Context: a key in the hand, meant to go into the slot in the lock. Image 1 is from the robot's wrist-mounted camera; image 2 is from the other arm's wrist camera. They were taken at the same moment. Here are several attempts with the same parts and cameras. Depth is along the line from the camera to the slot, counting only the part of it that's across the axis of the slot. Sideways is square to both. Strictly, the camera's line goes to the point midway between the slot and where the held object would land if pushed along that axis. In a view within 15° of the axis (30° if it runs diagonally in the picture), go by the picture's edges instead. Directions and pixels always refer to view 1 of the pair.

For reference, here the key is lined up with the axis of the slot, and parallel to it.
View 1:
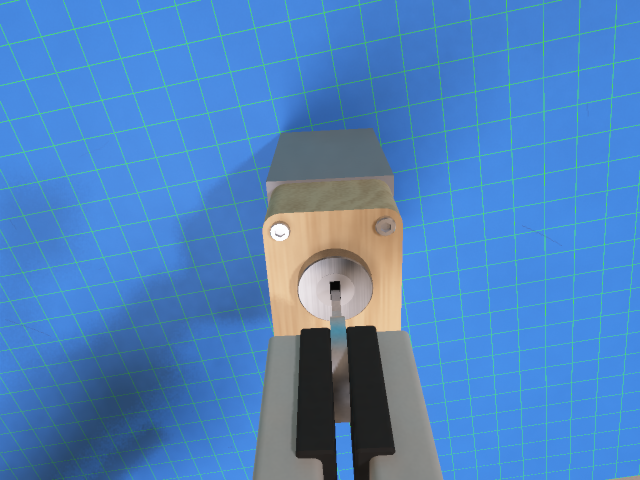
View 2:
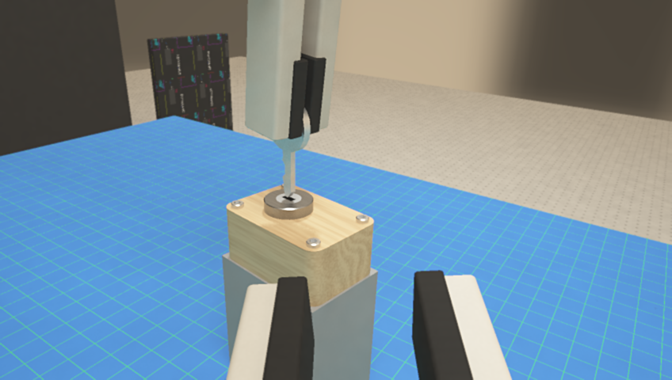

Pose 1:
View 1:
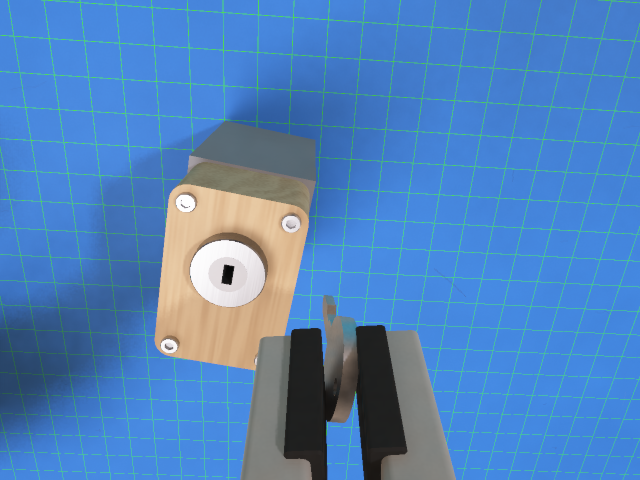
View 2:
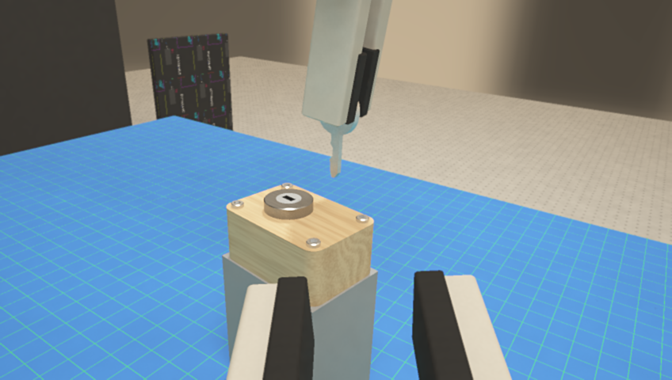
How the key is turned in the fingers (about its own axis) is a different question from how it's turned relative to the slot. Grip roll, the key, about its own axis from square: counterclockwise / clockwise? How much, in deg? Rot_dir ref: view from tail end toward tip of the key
Clockwise, 13°
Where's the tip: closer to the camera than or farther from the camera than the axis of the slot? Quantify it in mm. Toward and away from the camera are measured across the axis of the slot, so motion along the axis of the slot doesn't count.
Farther, 2.0 mm
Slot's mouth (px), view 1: [227, 274]
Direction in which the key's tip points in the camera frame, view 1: [-0.07, -0.38, 0.92]

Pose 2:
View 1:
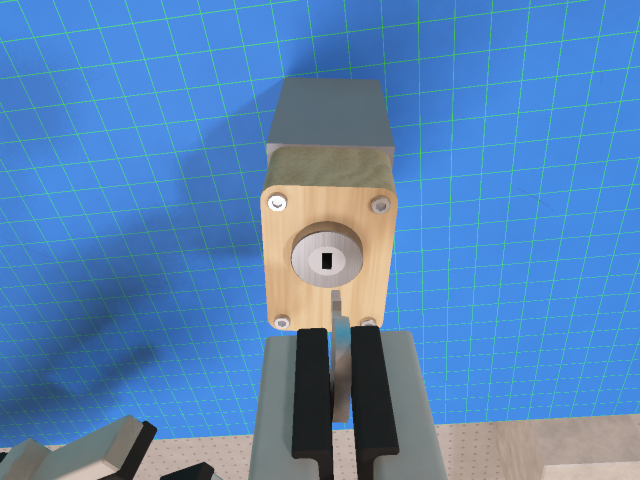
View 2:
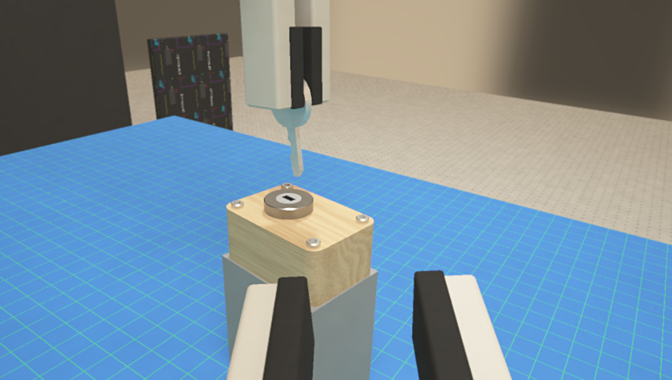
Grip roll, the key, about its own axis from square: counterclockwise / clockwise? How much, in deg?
Clockwise, 5°
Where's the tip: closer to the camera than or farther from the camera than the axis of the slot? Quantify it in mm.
Farther, 3.2 mm
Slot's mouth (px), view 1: [326, 261]
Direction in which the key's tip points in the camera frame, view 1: [0.00, -0.43, 0.90]

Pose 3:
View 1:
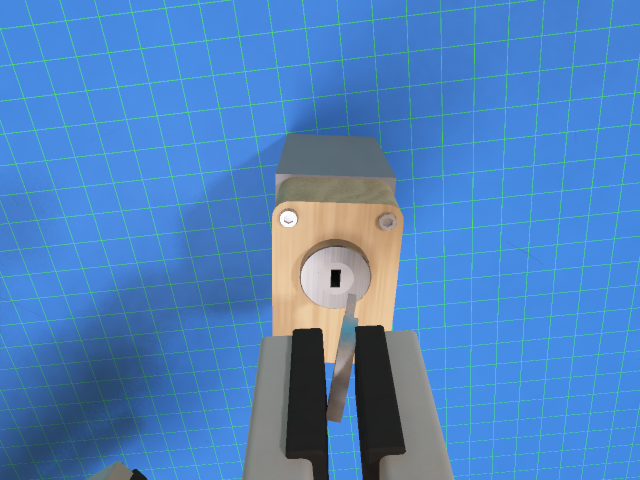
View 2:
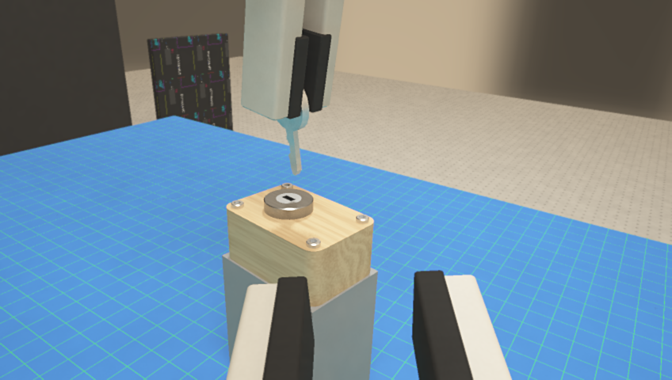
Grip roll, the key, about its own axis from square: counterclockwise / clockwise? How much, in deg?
Clockwise, 11°
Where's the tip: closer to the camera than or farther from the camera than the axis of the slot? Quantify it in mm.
Farther, 0.8 mm
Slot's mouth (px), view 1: [335, 278]
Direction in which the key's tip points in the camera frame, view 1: [0.13, -0.39, 0.91]

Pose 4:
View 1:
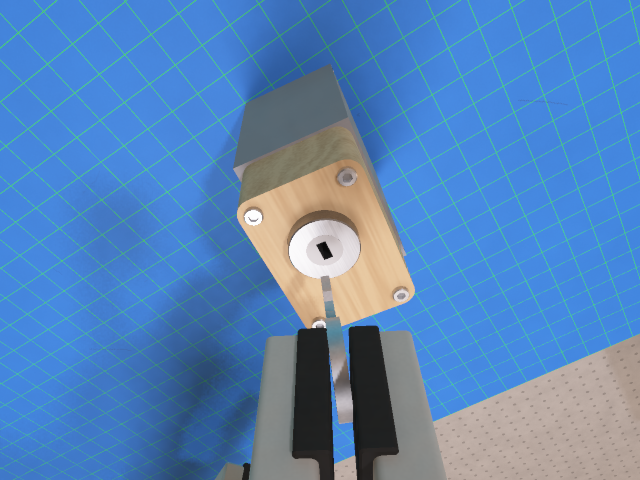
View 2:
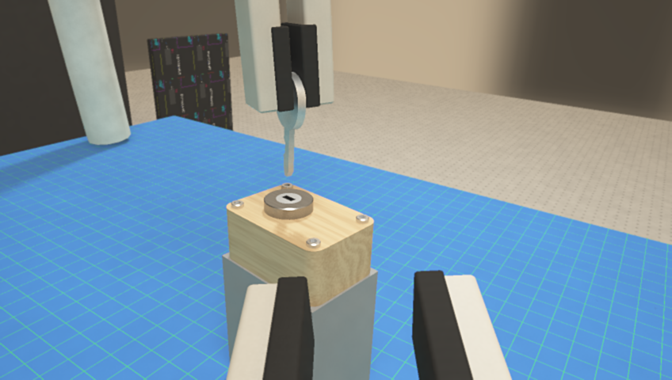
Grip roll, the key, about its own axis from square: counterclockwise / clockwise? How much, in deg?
Counterclockwise, 3°
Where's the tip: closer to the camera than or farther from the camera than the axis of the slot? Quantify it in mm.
Farther, 1.5 mm
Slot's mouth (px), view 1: [324, 250]
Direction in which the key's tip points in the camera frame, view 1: [-0.09, -0.57, 0.82]

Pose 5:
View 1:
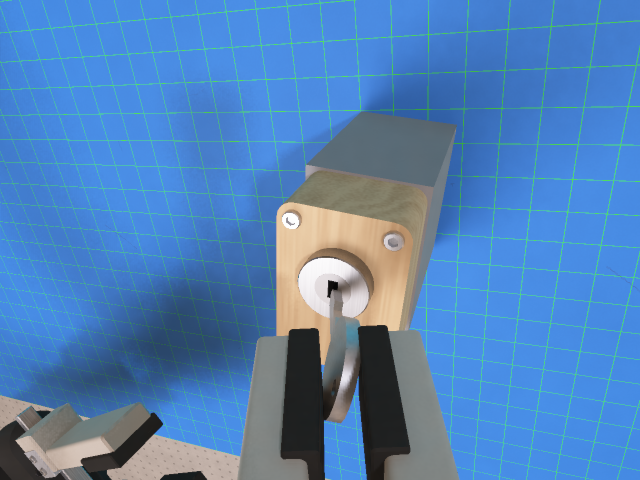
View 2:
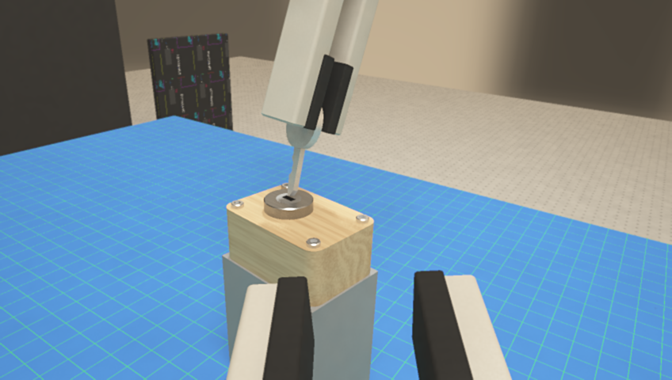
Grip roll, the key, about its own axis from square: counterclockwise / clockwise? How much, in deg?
Clockwise, 17°
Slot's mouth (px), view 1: [332, 289]
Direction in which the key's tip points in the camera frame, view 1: [0.00, -0.43, 0.90]
